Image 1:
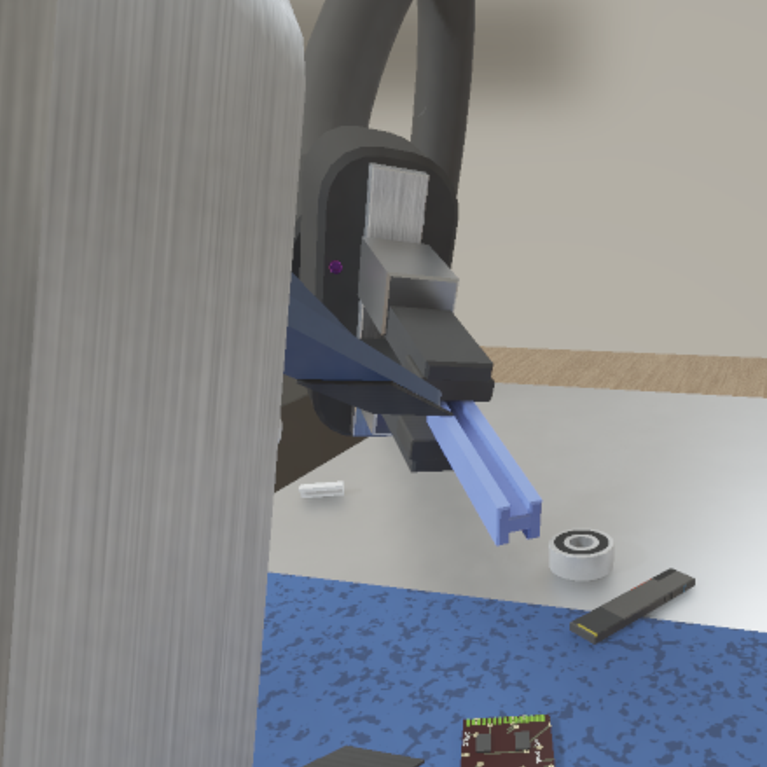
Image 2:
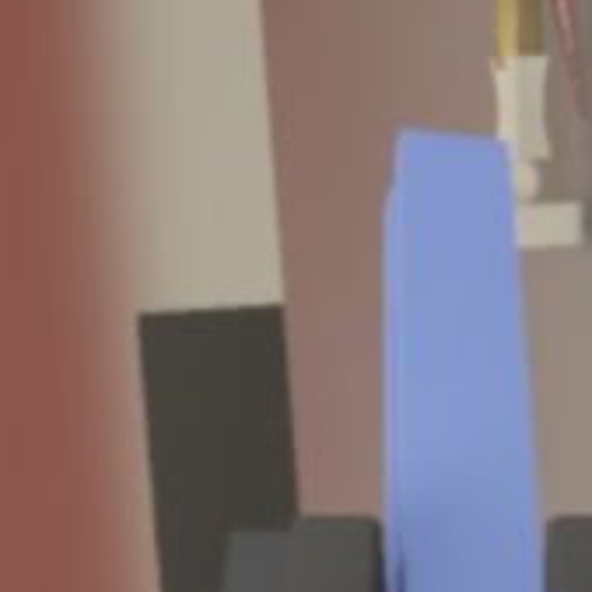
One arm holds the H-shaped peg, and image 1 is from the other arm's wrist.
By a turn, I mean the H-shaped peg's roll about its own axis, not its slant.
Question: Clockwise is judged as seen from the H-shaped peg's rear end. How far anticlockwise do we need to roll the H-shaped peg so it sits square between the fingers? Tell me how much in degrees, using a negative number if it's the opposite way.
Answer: 9.7
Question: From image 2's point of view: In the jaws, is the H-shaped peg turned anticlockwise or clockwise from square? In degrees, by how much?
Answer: Clockwise, 9.7°
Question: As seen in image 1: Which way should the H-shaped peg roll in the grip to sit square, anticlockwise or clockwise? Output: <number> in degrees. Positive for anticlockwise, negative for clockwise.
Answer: -9.7
